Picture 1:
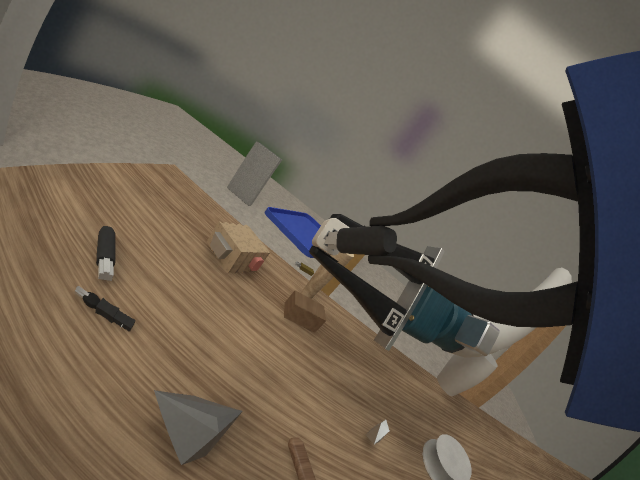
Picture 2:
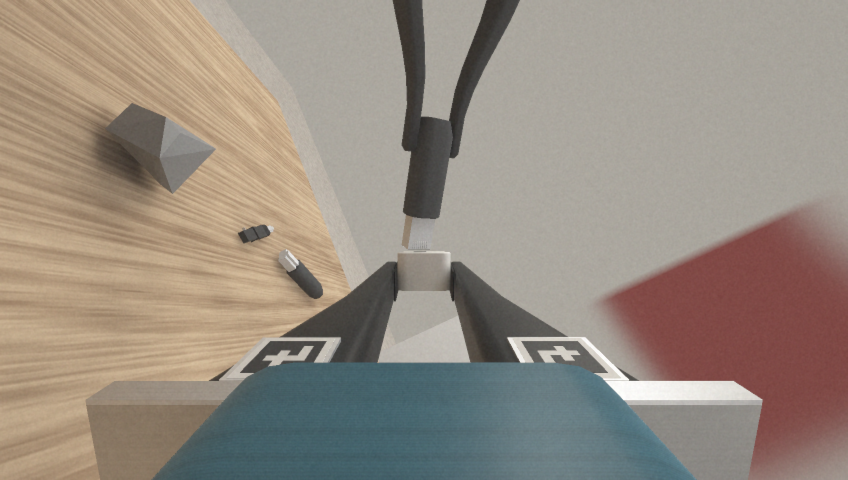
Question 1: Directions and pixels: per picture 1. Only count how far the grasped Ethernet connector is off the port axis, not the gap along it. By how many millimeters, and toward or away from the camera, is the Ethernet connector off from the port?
1.9 mm toward the camera.
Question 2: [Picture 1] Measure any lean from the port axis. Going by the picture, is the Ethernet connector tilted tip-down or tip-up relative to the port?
tip-up
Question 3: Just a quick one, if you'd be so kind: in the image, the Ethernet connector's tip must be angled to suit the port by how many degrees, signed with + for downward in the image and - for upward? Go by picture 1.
+2.1°
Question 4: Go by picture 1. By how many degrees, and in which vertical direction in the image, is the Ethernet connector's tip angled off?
2.1° up
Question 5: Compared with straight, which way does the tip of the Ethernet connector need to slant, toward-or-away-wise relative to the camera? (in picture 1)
Away from the camera
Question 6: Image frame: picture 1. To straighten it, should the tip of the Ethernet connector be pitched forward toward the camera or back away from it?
The tip should be pitched back away from the camera.
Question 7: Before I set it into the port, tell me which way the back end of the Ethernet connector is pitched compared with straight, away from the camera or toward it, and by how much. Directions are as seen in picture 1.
Away from the camera by 17.5°
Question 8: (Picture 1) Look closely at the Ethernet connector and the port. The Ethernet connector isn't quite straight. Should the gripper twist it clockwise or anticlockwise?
clockwise
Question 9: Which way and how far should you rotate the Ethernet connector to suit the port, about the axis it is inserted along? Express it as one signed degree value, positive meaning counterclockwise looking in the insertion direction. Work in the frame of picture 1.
-30.0°
